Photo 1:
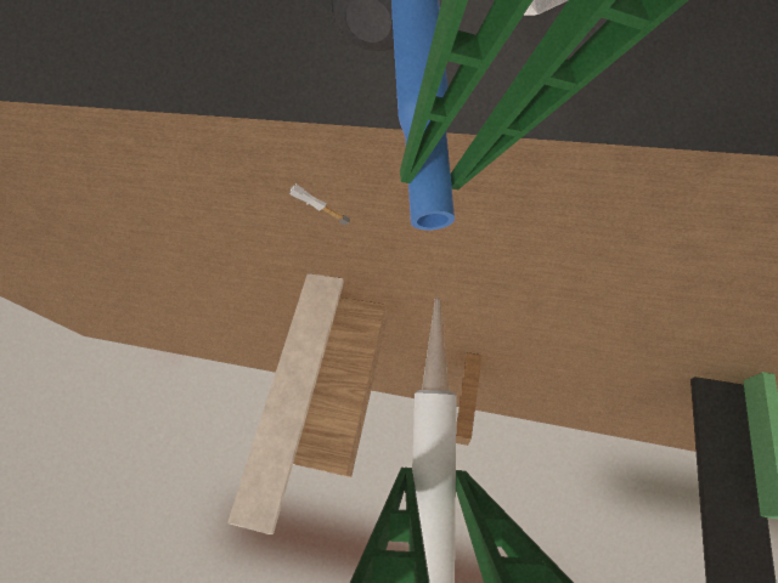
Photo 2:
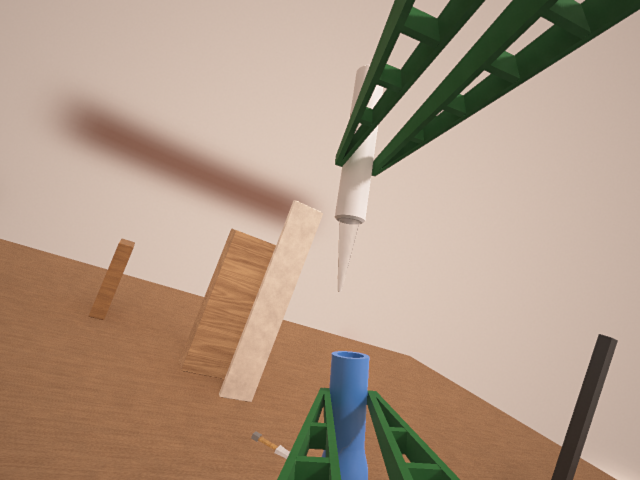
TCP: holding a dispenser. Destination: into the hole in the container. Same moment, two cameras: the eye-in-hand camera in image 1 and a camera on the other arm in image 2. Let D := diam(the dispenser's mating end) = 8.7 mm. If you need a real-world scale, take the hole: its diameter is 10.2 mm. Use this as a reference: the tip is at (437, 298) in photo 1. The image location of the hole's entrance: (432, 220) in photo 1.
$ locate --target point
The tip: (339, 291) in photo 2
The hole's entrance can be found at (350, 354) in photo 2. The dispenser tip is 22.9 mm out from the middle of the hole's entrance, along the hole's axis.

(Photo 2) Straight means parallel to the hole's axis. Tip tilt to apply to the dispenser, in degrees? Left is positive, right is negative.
-4°
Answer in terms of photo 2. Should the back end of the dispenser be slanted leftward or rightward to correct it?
It should be slanted leftward.
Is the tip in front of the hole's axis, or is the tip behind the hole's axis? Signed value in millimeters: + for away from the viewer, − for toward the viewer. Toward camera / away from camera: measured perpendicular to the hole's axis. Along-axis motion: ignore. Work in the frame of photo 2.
10.0
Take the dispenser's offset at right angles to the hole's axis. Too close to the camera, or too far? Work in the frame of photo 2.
Too far.
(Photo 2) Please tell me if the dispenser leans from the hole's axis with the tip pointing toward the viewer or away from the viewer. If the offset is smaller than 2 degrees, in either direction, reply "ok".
toward
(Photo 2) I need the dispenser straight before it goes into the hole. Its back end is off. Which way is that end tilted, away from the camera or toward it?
Away from the camera.
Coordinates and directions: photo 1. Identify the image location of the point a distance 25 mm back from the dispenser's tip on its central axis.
(435, 374)
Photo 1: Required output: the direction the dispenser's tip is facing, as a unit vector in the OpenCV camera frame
[0.05, -0.97, 0.25]
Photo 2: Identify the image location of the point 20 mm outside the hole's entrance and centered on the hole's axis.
(353, 301)
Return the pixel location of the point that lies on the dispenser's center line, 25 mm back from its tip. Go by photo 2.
(347, 233)
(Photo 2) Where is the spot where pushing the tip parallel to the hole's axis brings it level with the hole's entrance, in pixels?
(335, 348)
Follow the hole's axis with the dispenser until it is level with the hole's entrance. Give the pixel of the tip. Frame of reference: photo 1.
(432, 235)
